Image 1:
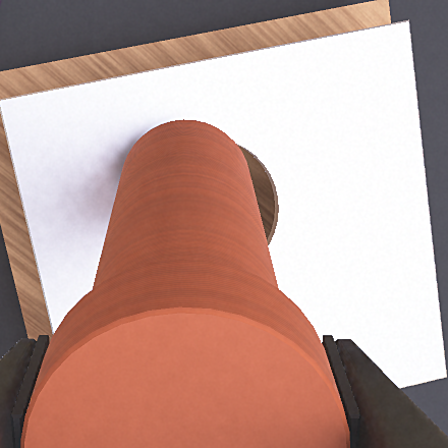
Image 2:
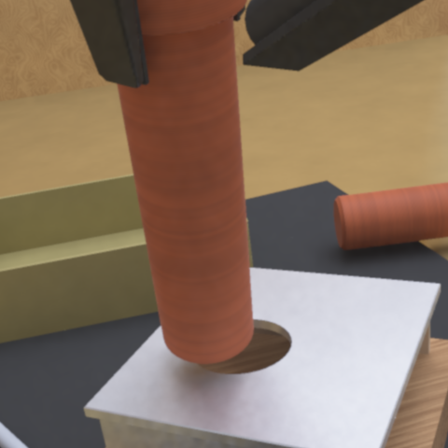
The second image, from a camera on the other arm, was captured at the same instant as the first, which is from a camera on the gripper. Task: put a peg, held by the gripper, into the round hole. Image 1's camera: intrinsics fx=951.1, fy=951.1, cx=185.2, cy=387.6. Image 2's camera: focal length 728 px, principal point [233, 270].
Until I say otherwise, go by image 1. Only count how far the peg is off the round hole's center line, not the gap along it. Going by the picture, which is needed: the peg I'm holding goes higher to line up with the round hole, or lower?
lower
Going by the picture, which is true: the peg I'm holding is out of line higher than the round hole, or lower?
higher
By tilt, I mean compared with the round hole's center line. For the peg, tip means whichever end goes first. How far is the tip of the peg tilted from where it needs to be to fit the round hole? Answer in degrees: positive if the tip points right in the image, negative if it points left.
+10°
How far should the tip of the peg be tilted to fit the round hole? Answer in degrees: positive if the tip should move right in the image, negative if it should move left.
-10°
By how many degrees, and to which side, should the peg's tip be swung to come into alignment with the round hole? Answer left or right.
10 degrees, left
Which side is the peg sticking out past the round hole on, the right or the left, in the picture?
left
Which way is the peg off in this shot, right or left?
It's off to the left.
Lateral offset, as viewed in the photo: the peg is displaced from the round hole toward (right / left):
Left
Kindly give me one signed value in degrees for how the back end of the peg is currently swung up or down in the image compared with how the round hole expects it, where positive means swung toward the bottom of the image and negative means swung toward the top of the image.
+10°
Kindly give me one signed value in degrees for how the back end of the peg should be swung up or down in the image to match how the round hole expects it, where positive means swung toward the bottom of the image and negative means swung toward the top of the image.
-10°
